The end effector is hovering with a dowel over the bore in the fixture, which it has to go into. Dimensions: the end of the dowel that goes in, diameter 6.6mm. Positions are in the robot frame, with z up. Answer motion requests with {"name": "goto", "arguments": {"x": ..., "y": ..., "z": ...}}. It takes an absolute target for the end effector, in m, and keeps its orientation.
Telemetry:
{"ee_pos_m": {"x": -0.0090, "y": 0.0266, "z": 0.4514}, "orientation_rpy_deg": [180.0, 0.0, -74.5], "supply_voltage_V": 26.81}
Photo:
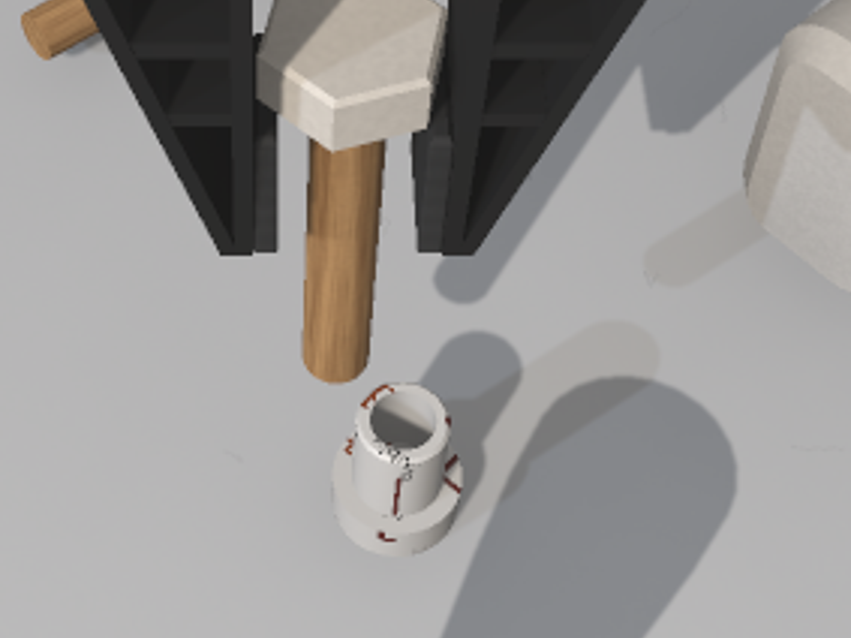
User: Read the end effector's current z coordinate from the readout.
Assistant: 0.4514 m
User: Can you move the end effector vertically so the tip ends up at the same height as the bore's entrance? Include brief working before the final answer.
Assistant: Now at {"x": -0.0090, "y": 0.0266, "z": 0.4514}
Move by {"x": 0.0000, "y": 0.0000, "z": -0.0089}
x: -0.0090 + 0.0000 = -0.0090
y: 0.0266 + 0.0000 = 0.0266
z: 0.4514 - 0.0089 = 0.4425
=> {"name": "goto", "arguments": {"x": -0.0090, "y": 0.0266, "z": 0.4425}}
